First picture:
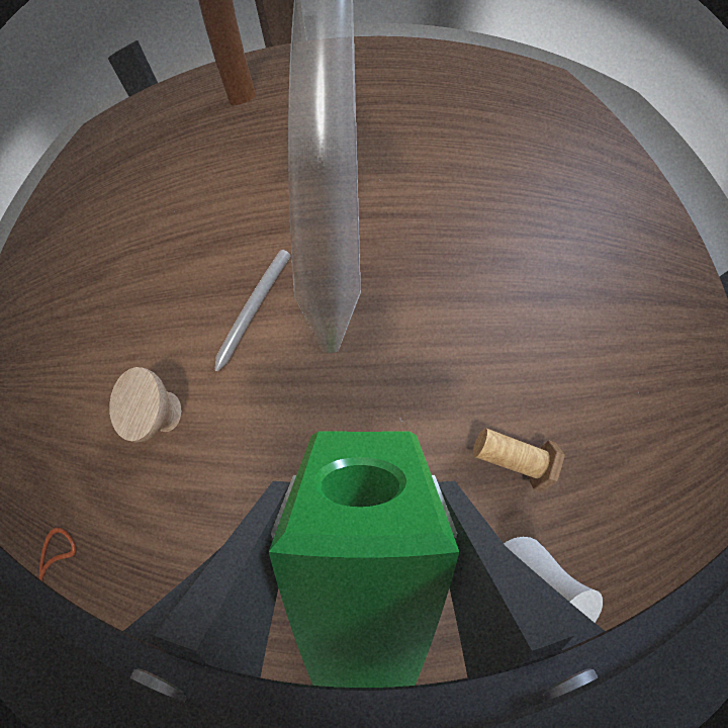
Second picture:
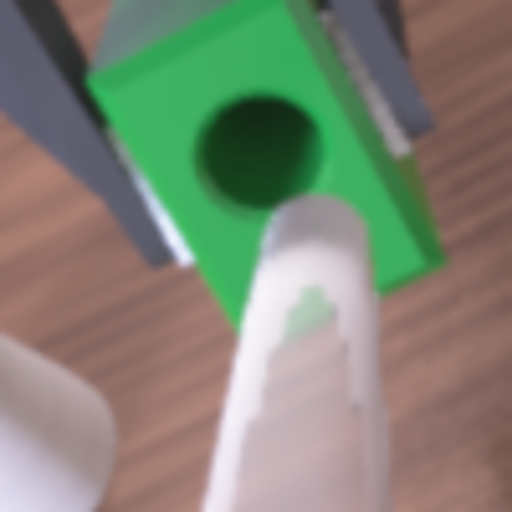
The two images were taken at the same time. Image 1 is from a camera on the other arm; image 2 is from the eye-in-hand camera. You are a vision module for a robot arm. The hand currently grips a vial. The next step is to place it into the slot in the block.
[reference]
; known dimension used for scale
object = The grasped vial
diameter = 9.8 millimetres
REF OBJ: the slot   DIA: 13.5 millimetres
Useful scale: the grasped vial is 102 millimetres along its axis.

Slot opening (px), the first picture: [360, 479]
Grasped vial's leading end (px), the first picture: [330, 350]
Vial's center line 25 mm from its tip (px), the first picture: [323, 185]
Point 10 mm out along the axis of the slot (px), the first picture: [359, 426]
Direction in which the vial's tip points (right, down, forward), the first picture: [0.03, 0.93, 0.37]
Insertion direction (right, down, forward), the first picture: [0.00, 0.98, 0.20]
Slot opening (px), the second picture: [264, 156]
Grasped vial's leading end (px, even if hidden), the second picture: [318, 226]
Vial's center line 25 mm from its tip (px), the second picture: [314, 292]
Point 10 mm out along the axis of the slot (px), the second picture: [265, 188]
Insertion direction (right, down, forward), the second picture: [-0.04, -0.27, 0.96]
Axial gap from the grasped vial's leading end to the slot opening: 21.8 mm
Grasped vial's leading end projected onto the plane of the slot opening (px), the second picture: [308, 152]
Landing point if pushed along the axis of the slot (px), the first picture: [334, 472]

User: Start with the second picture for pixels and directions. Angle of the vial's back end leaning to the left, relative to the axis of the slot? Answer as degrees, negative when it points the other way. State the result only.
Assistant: 3

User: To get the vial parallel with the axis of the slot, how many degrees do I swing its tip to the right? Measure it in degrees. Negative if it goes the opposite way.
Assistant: -3

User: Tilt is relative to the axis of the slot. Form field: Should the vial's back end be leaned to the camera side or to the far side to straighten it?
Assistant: The back end should be leaned 10° to the far side.

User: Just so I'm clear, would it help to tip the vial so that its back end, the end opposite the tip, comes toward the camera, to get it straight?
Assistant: No

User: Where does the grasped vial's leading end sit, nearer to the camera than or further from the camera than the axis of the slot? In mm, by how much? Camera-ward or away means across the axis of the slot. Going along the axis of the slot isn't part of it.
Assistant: 0.0 mm
